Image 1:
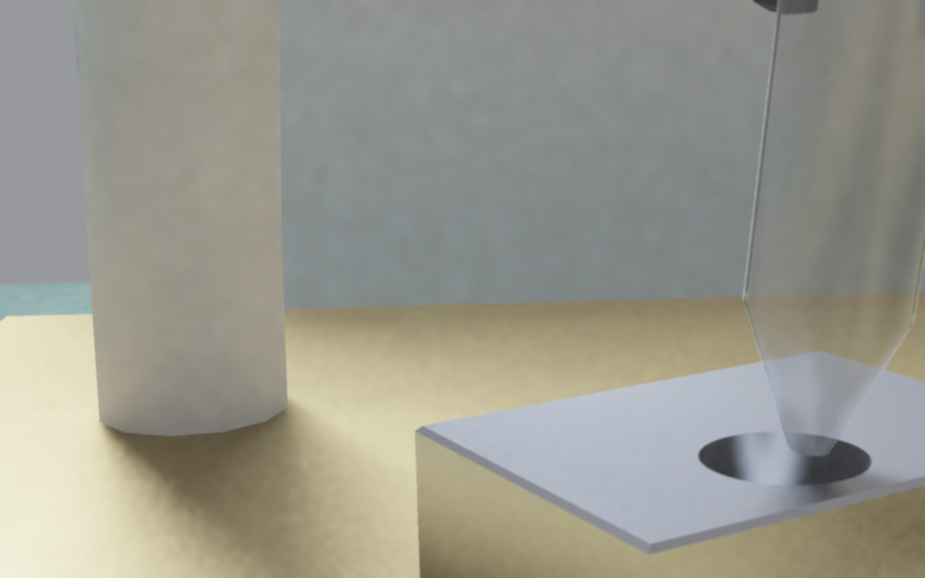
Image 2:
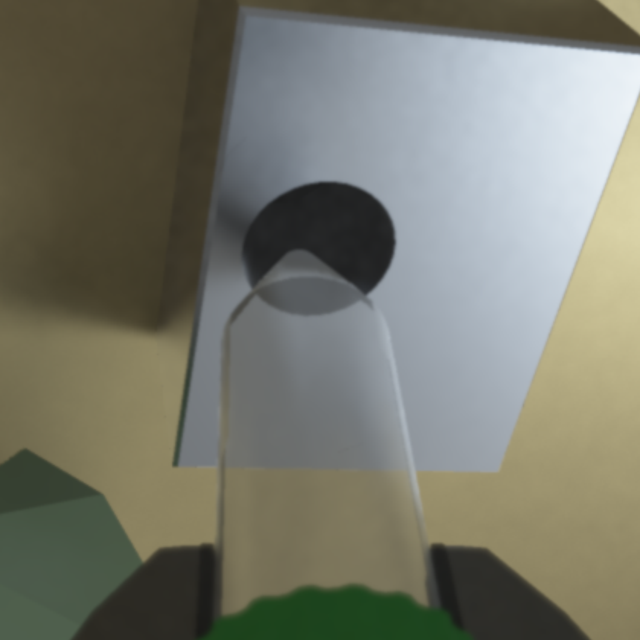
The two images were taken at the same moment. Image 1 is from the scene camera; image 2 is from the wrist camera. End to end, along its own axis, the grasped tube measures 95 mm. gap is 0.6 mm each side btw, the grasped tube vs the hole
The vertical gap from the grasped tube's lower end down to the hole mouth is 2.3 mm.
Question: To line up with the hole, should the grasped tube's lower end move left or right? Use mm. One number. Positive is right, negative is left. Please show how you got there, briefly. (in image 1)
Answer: Tip at (808,447), hole at (784,457)
Gap along the axis ≈ 2.3 mm
Pushed straight in, it lands at (808,461)
Its miss has a component of 24.7 px right
Scale that way ≈ 6.39 px/mm
Offset = 24.7 / 6.39 = 3.9 mm
Answer: -3.9
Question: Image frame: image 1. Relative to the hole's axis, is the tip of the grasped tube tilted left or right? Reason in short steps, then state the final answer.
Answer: Tip at (808,447)
50 mm back along its center line: (850,140)
If it were straight, that would be at (815,134)
The difference has a component of 35.4 px right
At about 6.8 px/mm, that's 35.4 / 6.8 = 5.2 mm
Its rear end leans asin(5.2 / 50) = 6° that way, so its tip points left
Answer: left
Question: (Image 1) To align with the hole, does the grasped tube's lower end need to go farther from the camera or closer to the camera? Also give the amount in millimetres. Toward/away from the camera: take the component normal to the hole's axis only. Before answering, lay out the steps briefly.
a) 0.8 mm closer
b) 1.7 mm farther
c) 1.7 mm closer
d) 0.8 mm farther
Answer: Image 1: tip at (808,447), hole at (784,457)
Image 2: tip at (298,266), hole at (319,251)
Let g be the gap along the axis, d the offset away from image 1's camera, and s the offset to the right in image 1
s ≈ 3.9 mm
In image 1 it looks 1.7 mm out along the axis: 0.95 g + 0.31 d = 1.7
In image 2 it looks 1.1 mm out along the axis: 0.55 g + 0.78 d + 0.29 s = 1.1
Solving: g = 2.3 mm, d = -1.7 mm
Answer: b
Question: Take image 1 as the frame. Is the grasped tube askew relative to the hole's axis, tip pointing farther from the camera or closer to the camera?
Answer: farther
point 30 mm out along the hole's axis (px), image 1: (786,274)
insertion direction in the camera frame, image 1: [0.03, 0.98, 0.21]
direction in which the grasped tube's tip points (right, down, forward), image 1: [-0.06, 0.95, 0.31]
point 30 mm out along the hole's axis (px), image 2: (357,353)
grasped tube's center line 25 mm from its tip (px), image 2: (305,352)
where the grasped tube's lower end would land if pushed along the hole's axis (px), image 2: (296,259)
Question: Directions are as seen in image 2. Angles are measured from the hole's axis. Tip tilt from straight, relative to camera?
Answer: 3° away from the camera.
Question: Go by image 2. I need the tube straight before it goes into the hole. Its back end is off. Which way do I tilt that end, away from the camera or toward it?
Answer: Away from the camera.
